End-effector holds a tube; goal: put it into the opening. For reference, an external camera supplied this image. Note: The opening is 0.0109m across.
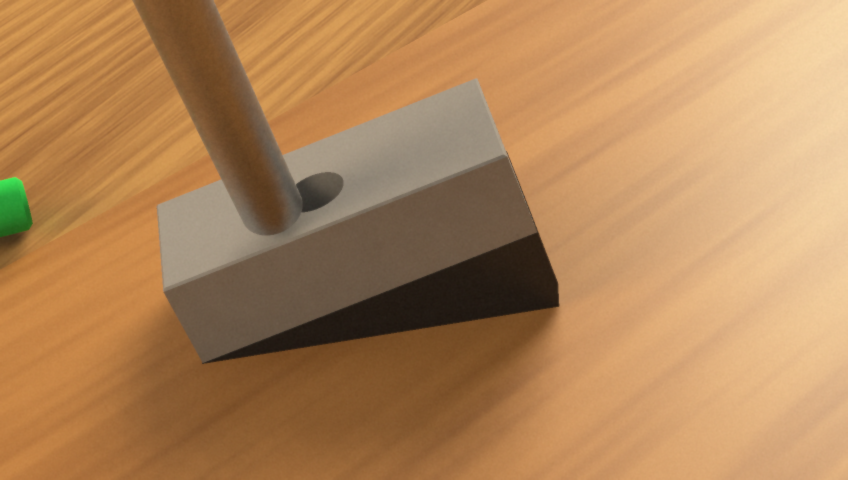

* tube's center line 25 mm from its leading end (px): (229, 119)
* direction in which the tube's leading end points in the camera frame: [0.20, 0.55, 0.81]
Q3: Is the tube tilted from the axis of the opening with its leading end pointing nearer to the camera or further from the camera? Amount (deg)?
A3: 19.8 degrees further
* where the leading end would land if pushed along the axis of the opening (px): (279, 223)
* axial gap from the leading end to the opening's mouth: 3.2 mm
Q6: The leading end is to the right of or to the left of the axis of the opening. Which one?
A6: left
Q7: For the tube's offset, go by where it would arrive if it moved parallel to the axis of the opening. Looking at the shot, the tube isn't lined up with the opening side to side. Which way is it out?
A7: Left
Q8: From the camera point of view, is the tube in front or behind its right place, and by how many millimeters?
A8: In front, 4.2 mm
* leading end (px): (271, 209)
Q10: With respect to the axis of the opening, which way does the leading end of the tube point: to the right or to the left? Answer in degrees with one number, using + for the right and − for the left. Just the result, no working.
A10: -0.9
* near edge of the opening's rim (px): (321, 207)
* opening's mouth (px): (314, 192)
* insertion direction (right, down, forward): [0.33, 0.76, 0.56]
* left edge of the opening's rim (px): (285, 205)
